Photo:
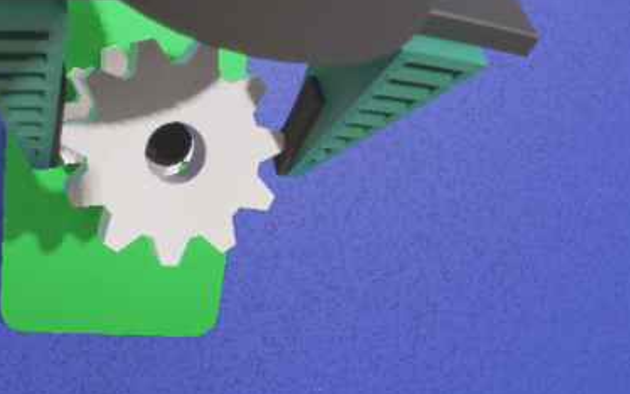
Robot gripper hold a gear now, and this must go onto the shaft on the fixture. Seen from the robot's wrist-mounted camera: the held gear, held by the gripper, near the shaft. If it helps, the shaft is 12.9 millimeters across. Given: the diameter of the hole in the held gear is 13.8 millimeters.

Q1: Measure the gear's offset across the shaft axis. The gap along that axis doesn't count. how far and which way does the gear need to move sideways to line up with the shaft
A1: 3.6 mm right
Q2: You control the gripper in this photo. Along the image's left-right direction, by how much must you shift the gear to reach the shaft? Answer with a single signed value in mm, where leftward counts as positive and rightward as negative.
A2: -3.6 mm
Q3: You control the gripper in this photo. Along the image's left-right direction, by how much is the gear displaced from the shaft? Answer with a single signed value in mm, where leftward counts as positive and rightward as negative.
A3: +3.6 mm
